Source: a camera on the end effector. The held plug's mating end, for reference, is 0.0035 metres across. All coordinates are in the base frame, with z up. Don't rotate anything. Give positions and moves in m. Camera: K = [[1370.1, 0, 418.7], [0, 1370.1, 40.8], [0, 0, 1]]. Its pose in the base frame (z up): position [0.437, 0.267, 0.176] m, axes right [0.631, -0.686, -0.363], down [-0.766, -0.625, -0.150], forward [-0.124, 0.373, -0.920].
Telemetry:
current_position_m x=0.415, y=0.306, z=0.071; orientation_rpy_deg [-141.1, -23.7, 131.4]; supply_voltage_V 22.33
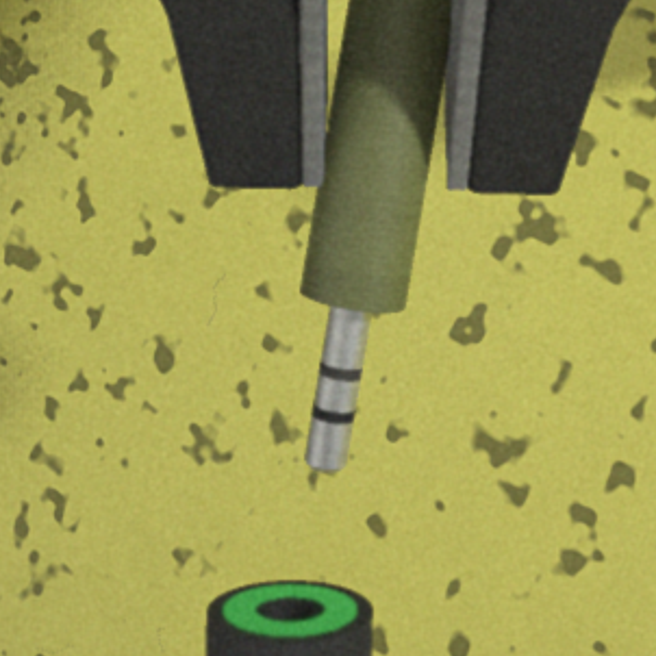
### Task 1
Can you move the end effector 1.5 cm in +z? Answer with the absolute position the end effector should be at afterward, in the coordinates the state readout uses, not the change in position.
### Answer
x=0.415, y=0.306, z=0.086
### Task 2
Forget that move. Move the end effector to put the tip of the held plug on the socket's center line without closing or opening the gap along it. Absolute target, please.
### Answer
x=0.420, y=0.296, z=0.098
